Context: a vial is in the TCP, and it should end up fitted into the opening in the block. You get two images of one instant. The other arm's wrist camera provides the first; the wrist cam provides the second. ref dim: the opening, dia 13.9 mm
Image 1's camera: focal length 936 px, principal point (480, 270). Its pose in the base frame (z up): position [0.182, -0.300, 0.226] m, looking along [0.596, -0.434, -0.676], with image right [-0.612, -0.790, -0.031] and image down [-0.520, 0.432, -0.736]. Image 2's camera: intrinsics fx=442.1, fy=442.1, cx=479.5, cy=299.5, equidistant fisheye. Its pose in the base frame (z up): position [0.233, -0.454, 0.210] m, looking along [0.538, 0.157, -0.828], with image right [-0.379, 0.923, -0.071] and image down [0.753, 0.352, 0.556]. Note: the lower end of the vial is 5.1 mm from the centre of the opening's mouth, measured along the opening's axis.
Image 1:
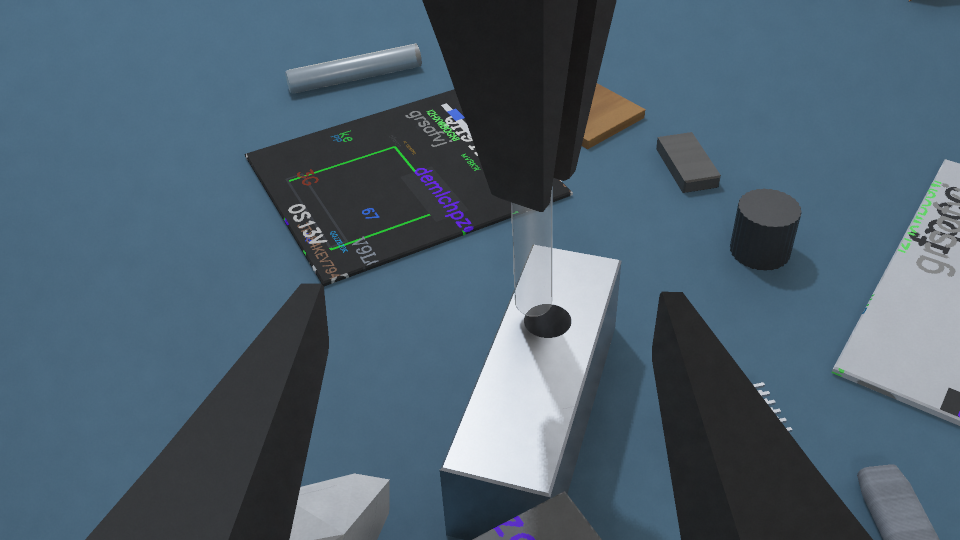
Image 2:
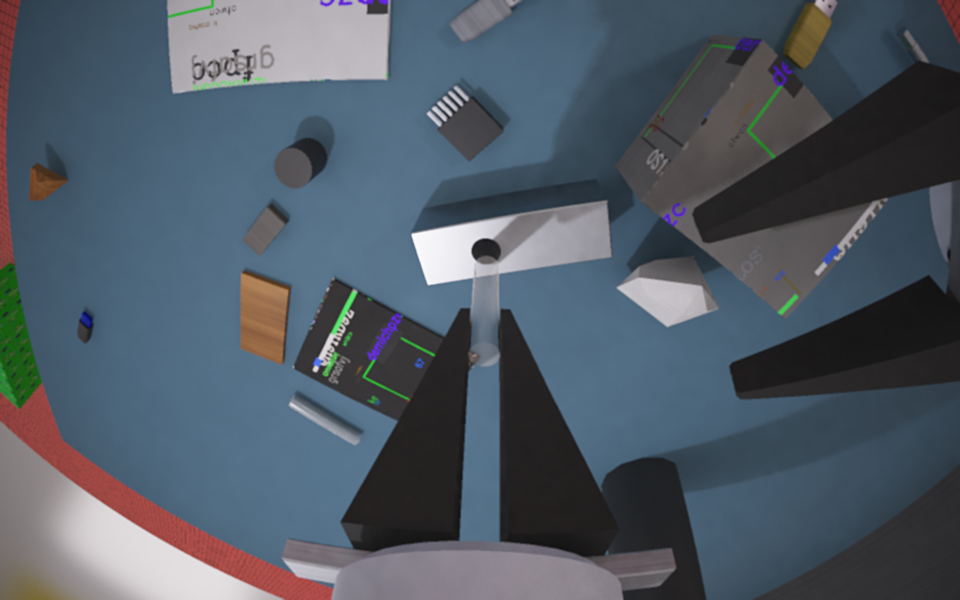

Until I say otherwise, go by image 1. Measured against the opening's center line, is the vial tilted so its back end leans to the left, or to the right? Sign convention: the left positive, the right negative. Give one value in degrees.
1
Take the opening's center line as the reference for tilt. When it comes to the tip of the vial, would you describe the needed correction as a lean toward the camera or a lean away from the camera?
Toward
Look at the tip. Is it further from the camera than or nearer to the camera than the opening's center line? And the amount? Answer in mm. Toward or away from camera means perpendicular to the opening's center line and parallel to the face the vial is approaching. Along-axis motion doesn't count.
1 mm further
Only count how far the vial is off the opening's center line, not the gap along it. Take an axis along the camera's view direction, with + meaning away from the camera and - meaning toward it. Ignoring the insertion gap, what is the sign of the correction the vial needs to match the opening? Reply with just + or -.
-
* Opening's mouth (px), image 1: (547, 320)
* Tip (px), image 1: (533, 304)
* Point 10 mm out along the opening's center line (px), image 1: (548, 295)
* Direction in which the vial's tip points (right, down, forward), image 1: [0.05, 0.71, 0.71]
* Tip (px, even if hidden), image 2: (486, 265)
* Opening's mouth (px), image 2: (485, 251)
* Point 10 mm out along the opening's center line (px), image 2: (484, 262)
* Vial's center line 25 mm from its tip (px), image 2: (485, 295)
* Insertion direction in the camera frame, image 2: [0.07, -0.56, 0.83]
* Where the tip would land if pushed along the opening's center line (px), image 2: (487, 259)
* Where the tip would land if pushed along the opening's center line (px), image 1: (533, 316)
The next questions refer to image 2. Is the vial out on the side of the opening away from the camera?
Yes
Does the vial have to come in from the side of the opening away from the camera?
Yes
